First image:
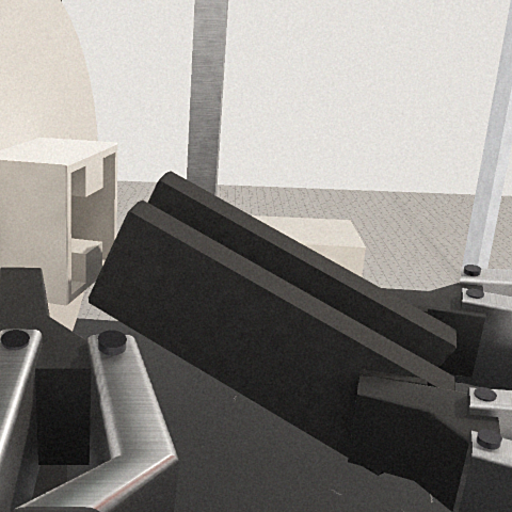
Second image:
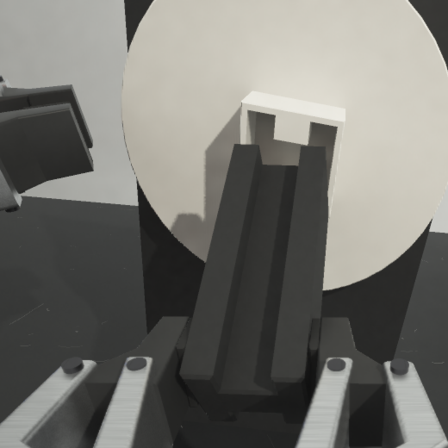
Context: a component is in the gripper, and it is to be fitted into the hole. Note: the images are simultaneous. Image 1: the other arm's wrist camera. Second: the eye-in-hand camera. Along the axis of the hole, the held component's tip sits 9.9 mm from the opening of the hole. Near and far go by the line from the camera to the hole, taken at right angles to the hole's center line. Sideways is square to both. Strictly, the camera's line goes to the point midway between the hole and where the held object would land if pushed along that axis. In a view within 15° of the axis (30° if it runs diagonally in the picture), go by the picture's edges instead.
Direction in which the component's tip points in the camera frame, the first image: [-0.85, -0.51, 0.14]
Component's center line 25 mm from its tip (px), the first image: (205, 279)
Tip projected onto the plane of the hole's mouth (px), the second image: (287, 171)
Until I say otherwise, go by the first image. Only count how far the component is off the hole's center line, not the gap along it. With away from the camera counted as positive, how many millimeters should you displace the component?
-1.0 mm
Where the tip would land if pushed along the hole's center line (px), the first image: (94, 230)
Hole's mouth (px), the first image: (94, 220)
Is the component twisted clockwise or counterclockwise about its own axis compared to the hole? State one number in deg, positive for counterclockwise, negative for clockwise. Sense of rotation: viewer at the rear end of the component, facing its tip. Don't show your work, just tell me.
9
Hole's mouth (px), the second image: (288, 163)
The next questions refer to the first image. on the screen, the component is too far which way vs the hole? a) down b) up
a
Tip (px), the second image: (285, 179)
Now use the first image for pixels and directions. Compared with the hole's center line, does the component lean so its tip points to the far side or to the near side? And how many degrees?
10 degrees to the near side
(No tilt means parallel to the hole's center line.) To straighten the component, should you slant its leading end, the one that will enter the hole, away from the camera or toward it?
away
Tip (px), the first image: (127, 234)
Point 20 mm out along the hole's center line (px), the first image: (162, 227)
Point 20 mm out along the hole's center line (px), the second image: (282, 179)
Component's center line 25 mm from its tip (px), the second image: (277, 229)
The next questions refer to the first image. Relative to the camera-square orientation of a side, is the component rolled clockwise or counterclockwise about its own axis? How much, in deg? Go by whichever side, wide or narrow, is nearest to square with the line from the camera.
32 degrees counterclockwise
